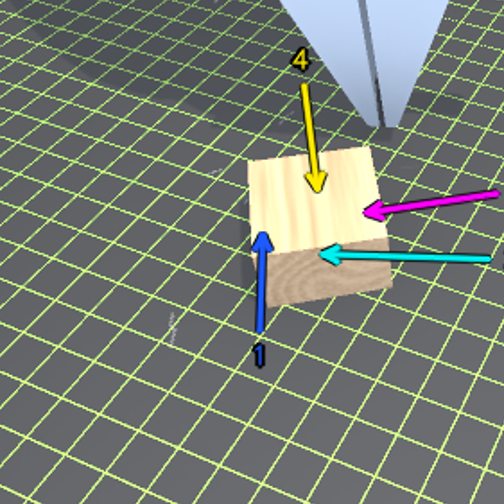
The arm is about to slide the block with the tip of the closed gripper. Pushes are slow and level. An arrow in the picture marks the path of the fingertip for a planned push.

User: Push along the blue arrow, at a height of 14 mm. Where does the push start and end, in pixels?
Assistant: From [260, 330] to [262, 235]

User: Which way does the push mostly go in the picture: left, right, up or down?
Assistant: up

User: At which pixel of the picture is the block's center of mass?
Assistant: [320, 224]

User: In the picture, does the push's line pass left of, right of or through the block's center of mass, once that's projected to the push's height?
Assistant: Left of it

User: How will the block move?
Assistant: It slides, and turns clockwise by about 25° (seen from above).
